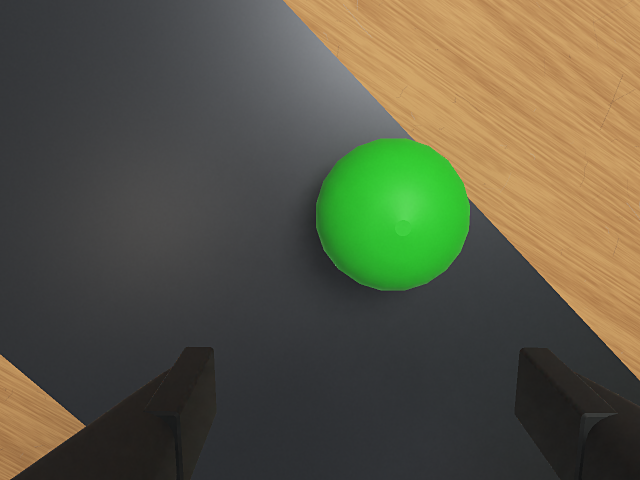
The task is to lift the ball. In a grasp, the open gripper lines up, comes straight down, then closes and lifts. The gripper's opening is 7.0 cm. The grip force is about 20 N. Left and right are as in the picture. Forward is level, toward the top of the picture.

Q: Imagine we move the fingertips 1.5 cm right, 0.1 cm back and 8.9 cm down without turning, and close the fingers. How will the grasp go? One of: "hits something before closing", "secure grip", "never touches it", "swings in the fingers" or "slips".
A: slips

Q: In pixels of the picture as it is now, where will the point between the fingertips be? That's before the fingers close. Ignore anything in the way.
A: [383, 280]

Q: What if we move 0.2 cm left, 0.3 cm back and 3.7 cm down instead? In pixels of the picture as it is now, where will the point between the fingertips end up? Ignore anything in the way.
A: [348, 332]

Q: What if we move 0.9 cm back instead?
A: [364, 417]
